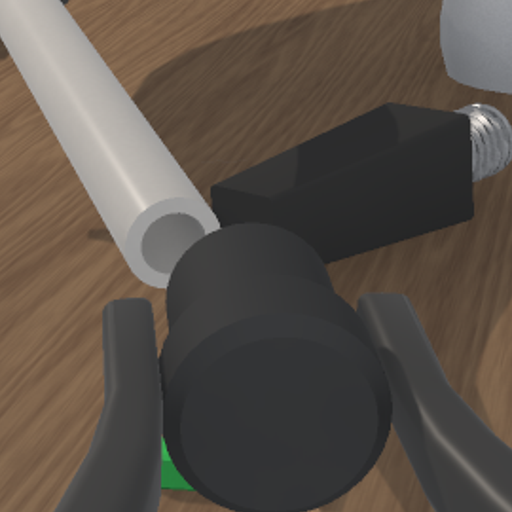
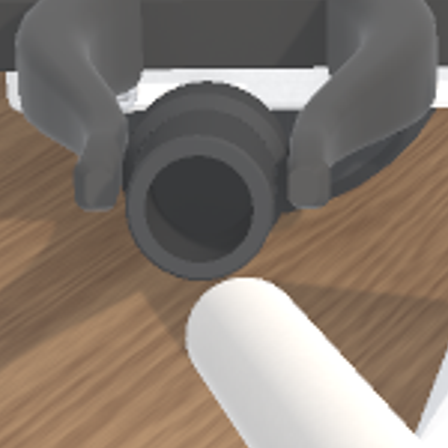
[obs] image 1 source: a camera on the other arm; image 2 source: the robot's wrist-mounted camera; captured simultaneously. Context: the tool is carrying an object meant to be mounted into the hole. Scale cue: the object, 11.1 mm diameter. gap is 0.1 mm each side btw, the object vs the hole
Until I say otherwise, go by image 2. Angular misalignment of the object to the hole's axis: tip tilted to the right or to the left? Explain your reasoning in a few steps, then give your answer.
Tip at (243, 335)
30 mm back along its center line: (307, 416)
If it were straight, that would be at (232, 434)
The difference has a component of 75.0 px to the right
At about 11.94 px/mm, that's 75.0 / 11.94 = 6.3 mm
Its back end leans asin(6.3 / 30) = 12° that way, so its tip points to the left
Final answer: left

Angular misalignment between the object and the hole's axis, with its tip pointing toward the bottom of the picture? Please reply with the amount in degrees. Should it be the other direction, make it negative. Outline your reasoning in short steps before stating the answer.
Tip at (243, 335)
30 mm back along its center line: (307, 416)
If it were straight, that would be at (232, 434)
The difference has a component of 15.6 px toward the top of the picture
At about 11.37 px/mm, that's 15.6 / 11.37 = 1.4 mm
Its back end leans asin(1.4 / 30) = 3° that way, so its tip points toward the bottom of the picture
Final answer: 3

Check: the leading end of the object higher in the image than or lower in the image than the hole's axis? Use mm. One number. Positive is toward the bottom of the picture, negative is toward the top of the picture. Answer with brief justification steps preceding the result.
Tip at (243, 335), hole at (199, 209)
Gap along the axis ≈ 27.0 mm
Pushed straight in, it lands at (251, 263)
Its miss has a component of 54.3 px toward the bottom of the picture
Scale that way ≈ 9.37 px/mm
Offset = 54.3 / 9.37 = 5.8 mm
Final answer: 5.8
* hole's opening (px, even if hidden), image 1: (248, 297)
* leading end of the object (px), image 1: (173, 243)
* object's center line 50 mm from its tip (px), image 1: (77, 93)
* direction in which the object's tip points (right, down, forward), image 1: [0.23, 0.40, -0.89]
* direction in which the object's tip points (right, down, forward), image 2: [-0.22, -0.32, 0.92]
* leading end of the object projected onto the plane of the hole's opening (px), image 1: (190, 355)

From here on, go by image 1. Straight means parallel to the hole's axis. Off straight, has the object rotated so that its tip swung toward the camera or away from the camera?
Away from the camera

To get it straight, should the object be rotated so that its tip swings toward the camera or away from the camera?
Toward the camera
